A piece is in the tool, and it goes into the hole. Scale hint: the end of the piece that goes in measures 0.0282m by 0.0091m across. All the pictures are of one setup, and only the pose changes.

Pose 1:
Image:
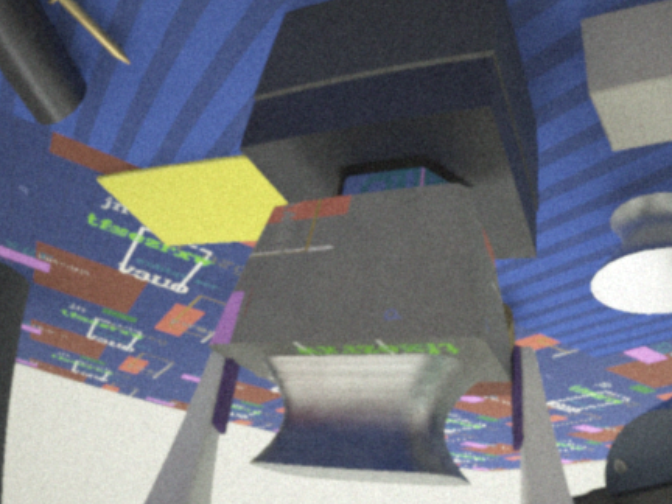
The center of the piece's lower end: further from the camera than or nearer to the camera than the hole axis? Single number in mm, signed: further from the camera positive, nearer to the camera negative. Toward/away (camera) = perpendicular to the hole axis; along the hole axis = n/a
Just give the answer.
-0.7
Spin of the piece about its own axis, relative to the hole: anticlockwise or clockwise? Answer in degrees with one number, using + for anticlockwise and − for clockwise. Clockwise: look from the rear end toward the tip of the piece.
0
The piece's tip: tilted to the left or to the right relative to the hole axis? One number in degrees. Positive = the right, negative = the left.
0
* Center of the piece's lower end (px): (391, 183)
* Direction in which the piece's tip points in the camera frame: [0.05, -0.92, 0.39]

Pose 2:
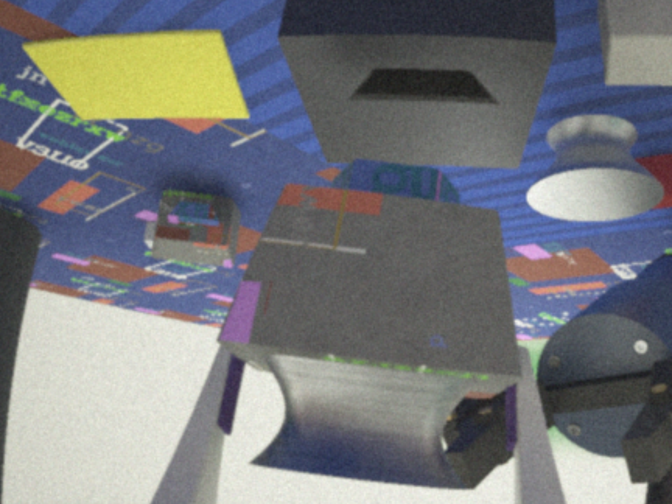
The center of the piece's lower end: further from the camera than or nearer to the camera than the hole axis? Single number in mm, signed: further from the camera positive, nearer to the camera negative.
2.5
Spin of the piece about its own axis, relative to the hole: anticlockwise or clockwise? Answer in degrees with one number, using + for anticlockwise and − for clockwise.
-5
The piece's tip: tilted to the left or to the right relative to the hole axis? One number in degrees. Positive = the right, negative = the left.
4
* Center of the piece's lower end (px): (397, 173)
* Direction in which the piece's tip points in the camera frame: [0.09, -0.96, 0.27]

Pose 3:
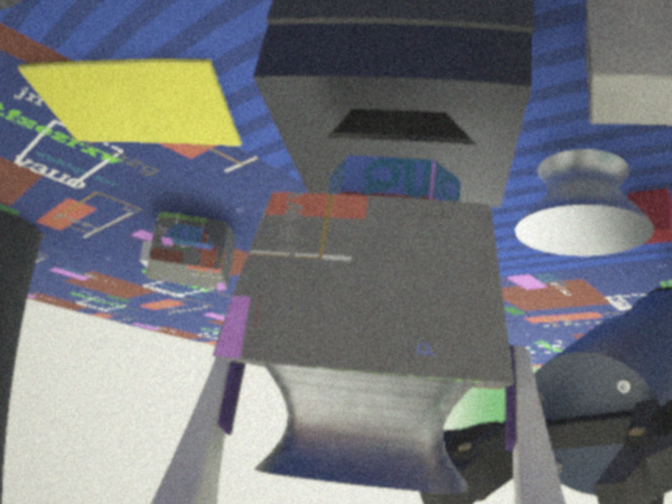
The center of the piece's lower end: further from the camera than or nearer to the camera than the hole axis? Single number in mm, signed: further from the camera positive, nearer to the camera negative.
-4.5
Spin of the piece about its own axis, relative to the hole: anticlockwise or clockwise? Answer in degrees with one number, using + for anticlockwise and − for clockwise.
2
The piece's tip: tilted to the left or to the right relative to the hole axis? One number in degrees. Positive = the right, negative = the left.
1
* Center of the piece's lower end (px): (393, 165)
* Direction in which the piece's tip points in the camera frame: [0.07, -0.98, 0.17]

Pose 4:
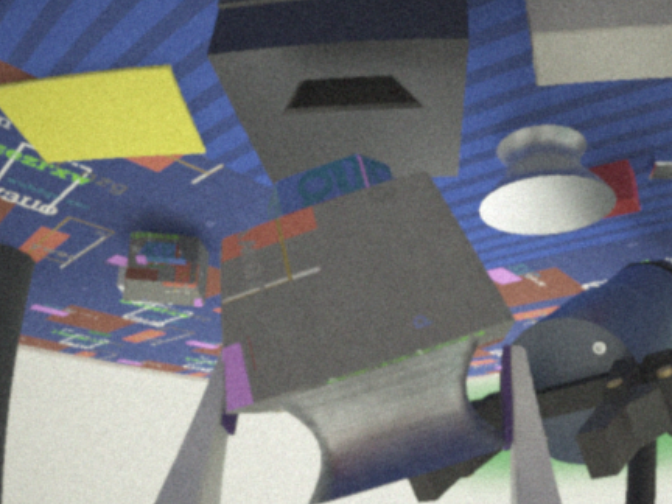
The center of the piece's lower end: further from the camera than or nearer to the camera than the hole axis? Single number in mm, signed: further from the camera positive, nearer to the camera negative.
-2.8
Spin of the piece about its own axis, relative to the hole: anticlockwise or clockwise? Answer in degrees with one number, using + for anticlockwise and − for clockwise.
3
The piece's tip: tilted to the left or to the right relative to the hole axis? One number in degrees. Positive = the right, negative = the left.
-17
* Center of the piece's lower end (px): (321, 175)
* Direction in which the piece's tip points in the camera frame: [-0.32, -0.94, 0.16]

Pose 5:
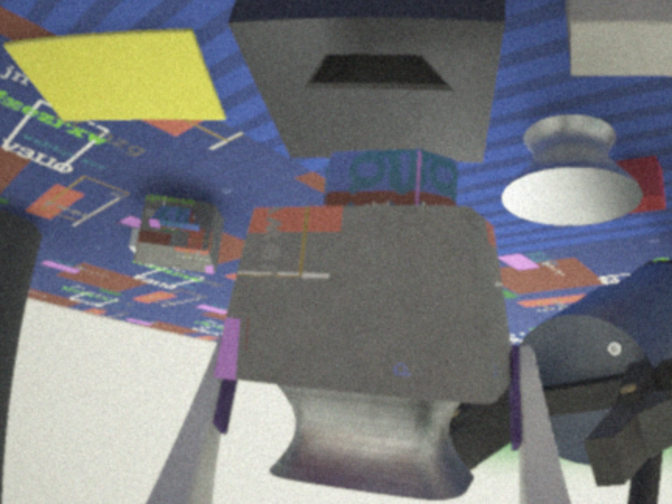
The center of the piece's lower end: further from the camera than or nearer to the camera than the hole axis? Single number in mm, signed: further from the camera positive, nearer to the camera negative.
-5.6
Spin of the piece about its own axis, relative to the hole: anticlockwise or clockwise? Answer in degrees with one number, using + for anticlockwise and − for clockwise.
13
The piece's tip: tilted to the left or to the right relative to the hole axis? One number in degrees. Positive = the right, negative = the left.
-2
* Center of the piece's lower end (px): (382, 155)
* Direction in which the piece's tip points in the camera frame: [0.04, -1.00, -0.02]

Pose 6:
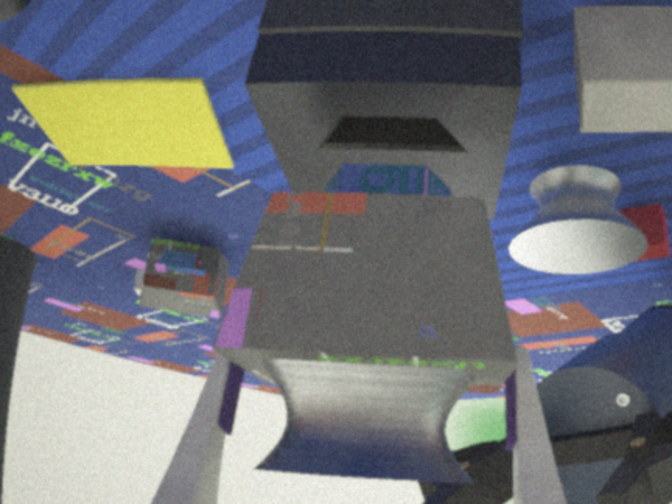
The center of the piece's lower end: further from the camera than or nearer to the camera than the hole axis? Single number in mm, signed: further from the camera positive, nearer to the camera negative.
0.0
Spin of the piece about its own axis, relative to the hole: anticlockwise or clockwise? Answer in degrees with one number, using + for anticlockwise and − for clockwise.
0
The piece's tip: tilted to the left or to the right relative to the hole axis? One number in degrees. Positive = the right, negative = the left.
0
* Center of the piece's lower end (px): (386, 174)
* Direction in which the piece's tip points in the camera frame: [0.02, -0.96, 0.30]

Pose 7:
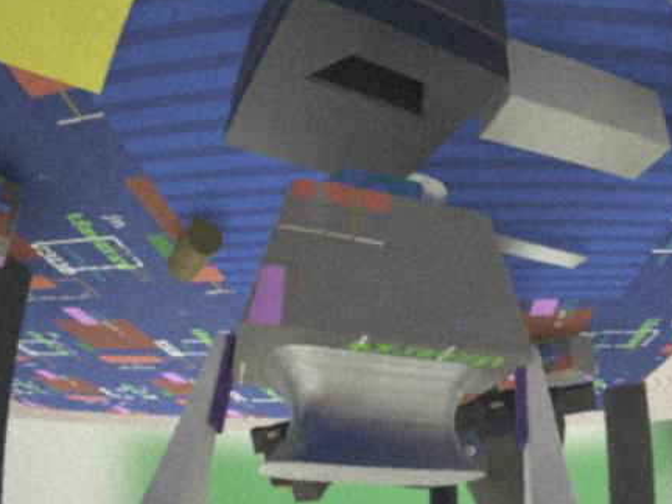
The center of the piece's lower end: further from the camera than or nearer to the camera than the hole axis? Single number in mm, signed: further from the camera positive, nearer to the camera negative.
1.6
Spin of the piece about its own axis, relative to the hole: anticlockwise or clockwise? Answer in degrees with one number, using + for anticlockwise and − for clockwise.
11
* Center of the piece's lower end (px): (378, 185)
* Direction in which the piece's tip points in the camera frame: [-0.04, -0.91, 0.41]

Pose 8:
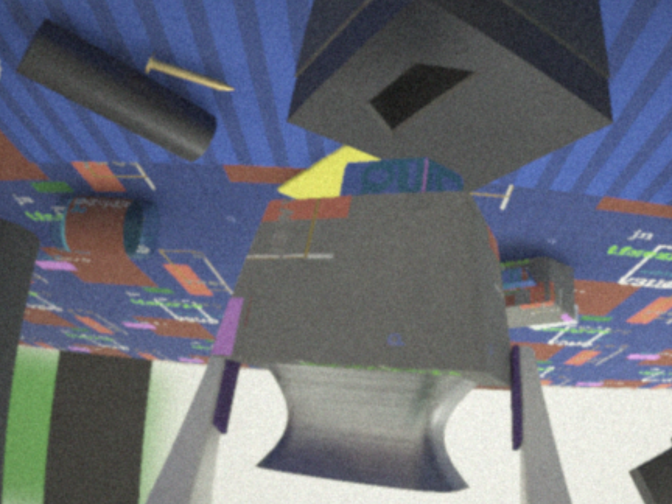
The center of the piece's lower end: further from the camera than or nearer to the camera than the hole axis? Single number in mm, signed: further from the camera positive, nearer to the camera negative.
-3.6
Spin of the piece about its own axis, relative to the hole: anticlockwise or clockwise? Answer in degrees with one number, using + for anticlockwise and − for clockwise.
-36
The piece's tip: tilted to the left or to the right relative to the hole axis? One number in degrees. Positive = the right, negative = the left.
2
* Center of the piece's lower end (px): (393, 168)
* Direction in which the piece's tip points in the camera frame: [0.07, -0.97, 0.22]
